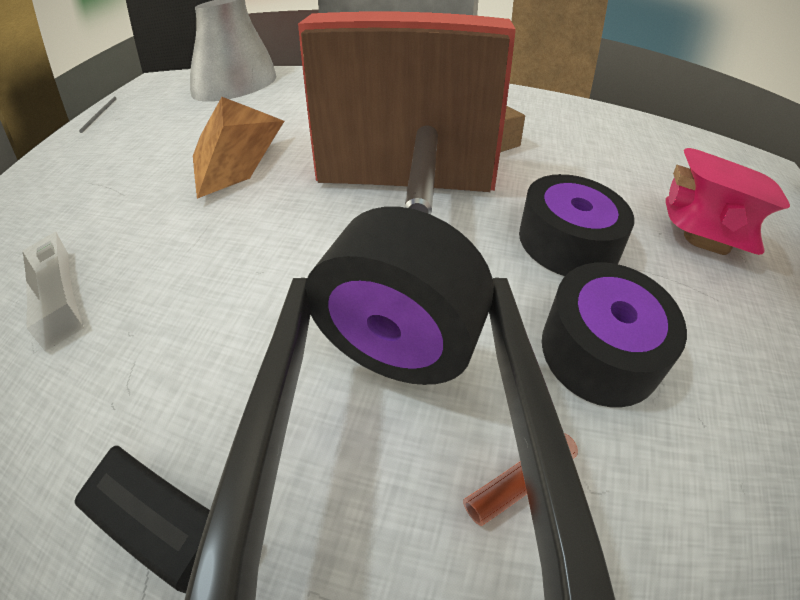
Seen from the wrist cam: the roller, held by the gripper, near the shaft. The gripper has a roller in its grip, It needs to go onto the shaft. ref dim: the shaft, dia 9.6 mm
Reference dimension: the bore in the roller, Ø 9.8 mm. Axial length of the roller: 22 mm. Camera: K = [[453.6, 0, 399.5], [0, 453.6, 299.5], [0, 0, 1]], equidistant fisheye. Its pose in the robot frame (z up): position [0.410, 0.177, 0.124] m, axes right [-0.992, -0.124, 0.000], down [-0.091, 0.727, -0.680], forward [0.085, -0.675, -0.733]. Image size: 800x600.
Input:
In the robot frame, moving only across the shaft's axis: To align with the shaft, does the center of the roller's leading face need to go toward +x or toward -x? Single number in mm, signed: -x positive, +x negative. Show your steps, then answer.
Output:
Move to the right ≈ -1.3 mm, along [-1.00, -0.02, -0.07]
Move further from the camera ≈ 0.8 mm, along [0.07, 0.00, -1.00]
x: -1.3 × -1.0 + 0.8 × 0.07 = 1.4 mm
Answer: -1.4
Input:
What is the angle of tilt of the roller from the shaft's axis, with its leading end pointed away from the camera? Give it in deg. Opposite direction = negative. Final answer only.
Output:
-2
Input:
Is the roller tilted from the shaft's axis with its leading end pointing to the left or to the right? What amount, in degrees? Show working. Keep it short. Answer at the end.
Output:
Leading end at (414, 274)
20 mm back along its center line: (386, 323)
If it were straight, that would be at (408, 327)
The difference has a component of 22.7 px to the left
At about 3.84 px/mm, that's 22.7 / 3.84 = 5.9 mm
Its back end leans asin(5.9 / 20) = 17° that way, so its leading end points to the right
Answer: right, 17°
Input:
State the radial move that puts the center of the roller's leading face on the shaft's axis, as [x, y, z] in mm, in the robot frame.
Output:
[1.3, 0.0, -0.7]
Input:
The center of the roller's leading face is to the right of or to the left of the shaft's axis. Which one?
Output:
right
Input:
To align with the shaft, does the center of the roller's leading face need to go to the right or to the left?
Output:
left
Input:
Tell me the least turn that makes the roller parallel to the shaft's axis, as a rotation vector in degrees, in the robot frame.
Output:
[1, 0, 17]
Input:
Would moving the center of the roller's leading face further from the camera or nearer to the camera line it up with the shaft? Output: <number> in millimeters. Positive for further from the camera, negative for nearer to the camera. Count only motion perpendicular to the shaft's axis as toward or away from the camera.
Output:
+0.8
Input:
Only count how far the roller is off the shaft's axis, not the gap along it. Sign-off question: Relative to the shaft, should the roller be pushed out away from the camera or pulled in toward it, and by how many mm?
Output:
Out away from the camera, 0.8 mm
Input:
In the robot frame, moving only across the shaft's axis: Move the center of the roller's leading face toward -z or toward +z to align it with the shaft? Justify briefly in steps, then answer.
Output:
Move to the right ≈ -1.3 mm, along [-1.00, -0.02, -0.07]
Move further from the camera ≈ 0.8 mm, along [0.07, 0.00, -1.00]
z: -1.3 × -0.07 + 0.8 × -1.0 = -0.7 mm
Answer: -z
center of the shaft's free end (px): (417, 211)
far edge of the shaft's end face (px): (416, 219)
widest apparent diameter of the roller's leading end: 164 px
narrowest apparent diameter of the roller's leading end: 110 px
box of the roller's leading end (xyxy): [341, 205, 494, 330]
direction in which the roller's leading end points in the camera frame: [0.39, -0.69, 0.61]
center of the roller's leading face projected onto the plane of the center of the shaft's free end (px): (421, 210)
